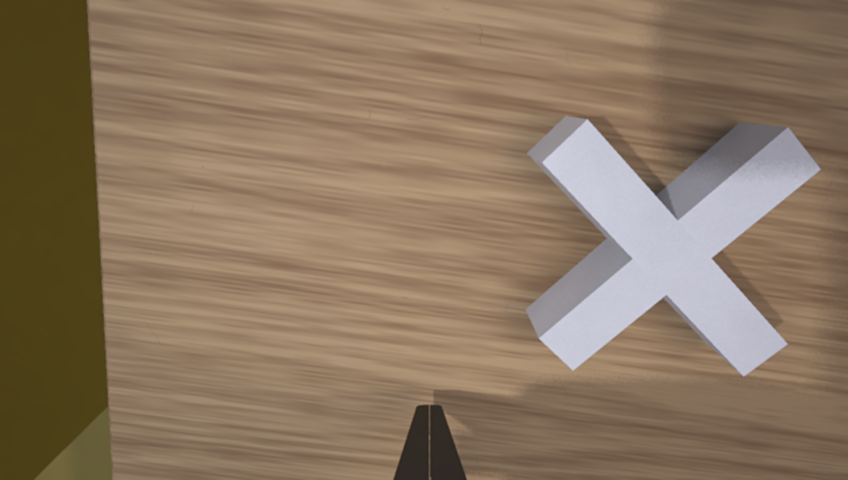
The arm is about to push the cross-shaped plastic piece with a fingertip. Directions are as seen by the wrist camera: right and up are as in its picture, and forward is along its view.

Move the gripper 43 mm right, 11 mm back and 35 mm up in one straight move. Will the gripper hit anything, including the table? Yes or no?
Yes

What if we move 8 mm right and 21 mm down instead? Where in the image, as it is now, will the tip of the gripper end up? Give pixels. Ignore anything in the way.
(451, 467)

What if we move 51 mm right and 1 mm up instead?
(565, 409)
